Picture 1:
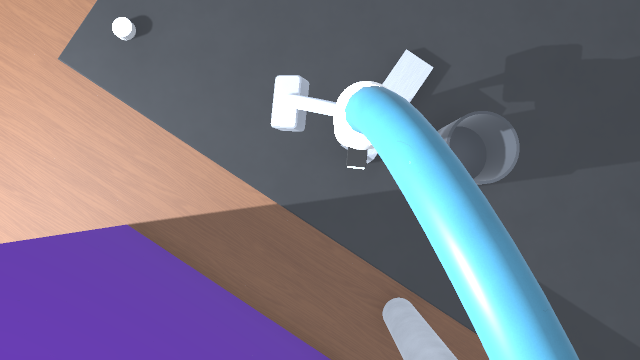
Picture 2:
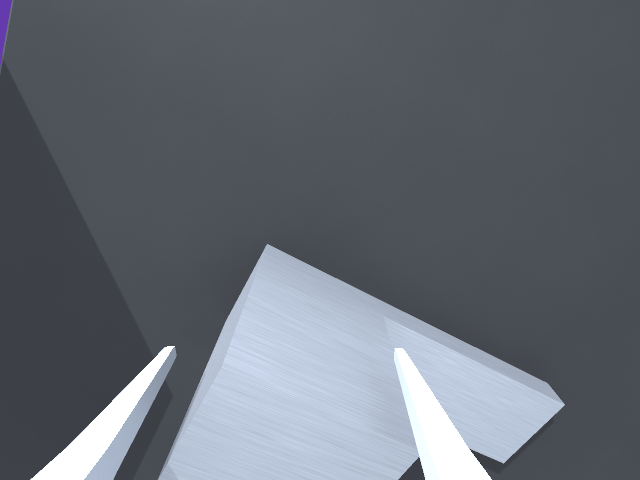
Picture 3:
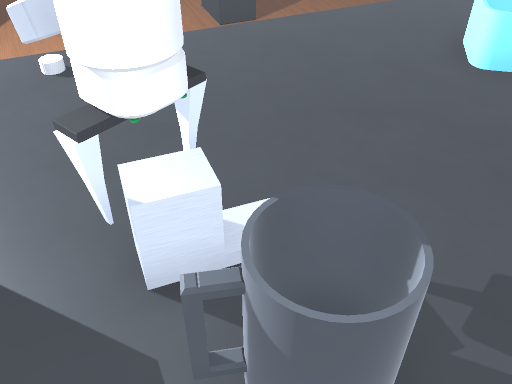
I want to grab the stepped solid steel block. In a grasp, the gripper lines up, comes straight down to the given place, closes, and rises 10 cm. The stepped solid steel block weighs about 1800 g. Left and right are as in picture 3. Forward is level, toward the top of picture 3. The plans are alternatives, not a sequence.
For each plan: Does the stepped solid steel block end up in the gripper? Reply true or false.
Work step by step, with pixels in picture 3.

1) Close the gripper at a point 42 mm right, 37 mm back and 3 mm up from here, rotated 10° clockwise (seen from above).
Open fingertips: [164, 259] and [253, 208]
Their height above the table: 52 mm
Way in: clear.
Between the pads: nothing. They close 8 mm to the side of it.
Answer: false

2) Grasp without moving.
Open fingertips: [111, 222] and [188, 172]
Their height above the table: 49 mm
Way in: clear.
The fingers overlap it by 25 mm from their tips.
They meet a corner or a slope.
That's too steep for friction to hold.
Answer: false
